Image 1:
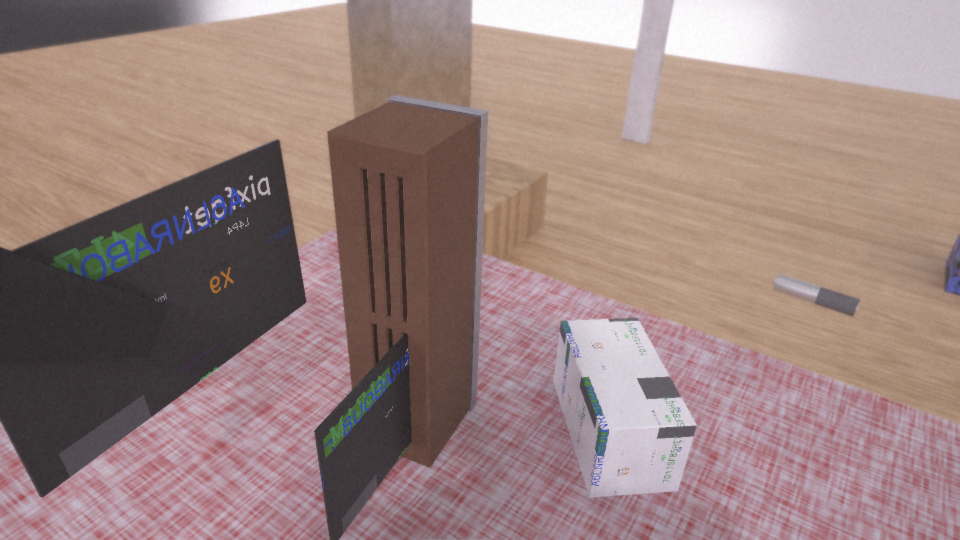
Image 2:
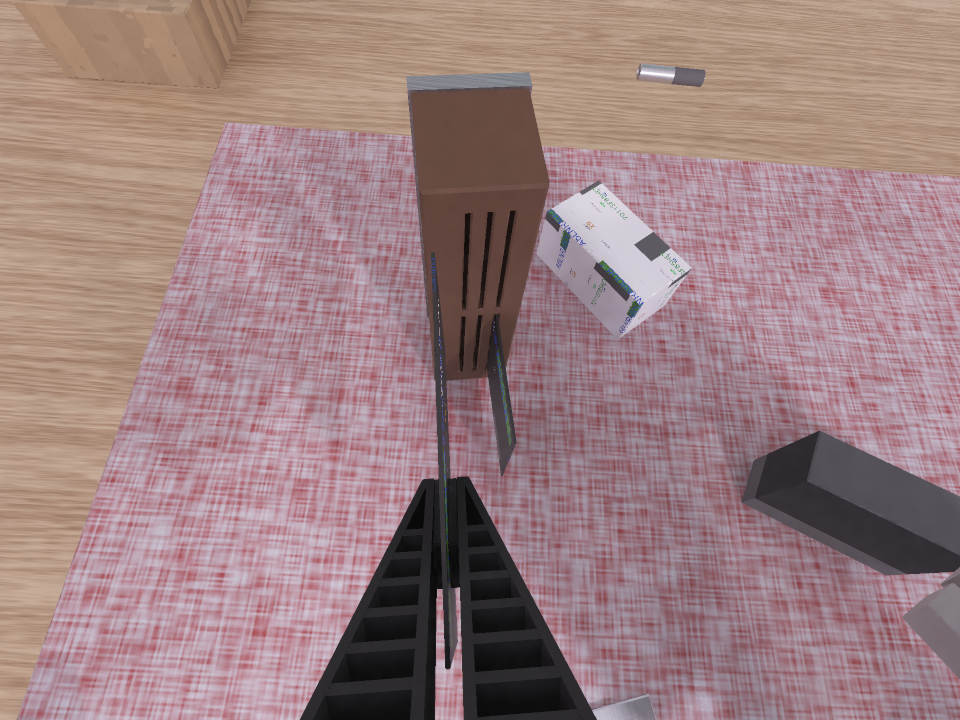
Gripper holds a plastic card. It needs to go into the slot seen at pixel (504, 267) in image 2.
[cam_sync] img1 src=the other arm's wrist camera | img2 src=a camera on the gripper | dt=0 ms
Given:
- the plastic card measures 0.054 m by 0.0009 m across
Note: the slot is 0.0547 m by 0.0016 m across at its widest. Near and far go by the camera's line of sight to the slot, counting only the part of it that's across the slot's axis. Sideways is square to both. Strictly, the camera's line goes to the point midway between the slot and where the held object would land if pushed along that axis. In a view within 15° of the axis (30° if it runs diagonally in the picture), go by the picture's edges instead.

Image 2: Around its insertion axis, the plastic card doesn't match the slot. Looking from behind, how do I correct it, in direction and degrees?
Clockwise by 2°
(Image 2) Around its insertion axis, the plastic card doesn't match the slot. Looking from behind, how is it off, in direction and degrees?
Counter-clockwise by 2°
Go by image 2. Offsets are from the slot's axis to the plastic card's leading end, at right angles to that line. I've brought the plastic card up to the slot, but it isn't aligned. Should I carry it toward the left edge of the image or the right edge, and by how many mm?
The right edge, 21 mm
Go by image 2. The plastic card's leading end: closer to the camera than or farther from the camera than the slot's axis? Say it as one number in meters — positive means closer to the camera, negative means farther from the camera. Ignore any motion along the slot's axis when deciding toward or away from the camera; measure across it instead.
0.018
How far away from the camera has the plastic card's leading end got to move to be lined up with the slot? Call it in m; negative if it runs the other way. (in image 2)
0.018
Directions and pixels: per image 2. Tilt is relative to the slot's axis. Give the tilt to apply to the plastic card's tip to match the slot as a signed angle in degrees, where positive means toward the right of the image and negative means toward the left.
-3°
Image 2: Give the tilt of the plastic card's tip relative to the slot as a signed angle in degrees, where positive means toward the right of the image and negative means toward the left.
+3°
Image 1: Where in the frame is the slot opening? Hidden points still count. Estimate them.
[402, 255]
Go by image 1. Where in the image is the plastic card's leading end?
[293, 226]
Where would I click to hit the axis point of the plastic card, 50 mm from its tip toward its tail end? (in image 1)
[150, 310]
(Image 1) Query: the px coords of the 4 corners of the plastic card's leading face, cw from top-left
[278, 143], [280, 144], [306, 298], [304, 297]
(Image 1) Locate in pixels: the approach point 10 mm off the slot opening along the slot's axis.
[385, 269]
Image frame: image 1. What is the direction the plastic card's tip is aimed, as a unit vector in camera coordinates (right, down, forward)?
[0.46, -0.45, 0.77]
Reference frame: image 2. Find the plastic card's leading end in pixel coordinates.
[439, 308]
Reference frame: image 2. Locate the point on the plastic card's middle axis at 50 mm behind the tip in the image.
[446, 485]
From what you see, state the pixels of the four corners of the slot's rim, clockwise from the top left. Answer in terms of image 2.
[510, 213], [515, 213], [500, 307], [495, 307]
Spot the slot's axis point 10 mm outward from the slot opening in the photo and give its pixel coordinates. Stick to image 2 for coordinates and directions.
[508, 292]
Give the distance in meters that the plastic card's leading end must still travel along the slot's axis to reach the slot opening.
0.023 m
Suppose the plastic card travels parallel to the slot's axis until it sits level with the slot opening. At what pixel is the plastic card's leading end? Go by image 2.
[432, 242]
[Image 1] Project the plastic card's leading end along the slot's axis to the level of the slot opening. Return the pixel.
[338, 197]
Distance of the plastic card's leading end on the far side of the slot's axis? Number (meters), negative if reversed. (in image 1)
0.007
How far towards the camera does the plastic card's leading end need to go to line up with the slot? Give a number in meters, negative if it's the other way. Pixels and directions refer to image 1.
0.007
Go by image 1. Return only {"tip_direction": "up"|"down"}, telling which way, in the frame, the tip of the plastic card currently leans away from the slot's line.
{"tip_direction": "down"}
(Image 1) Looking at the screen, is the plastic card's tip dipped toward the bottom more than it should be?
Yes
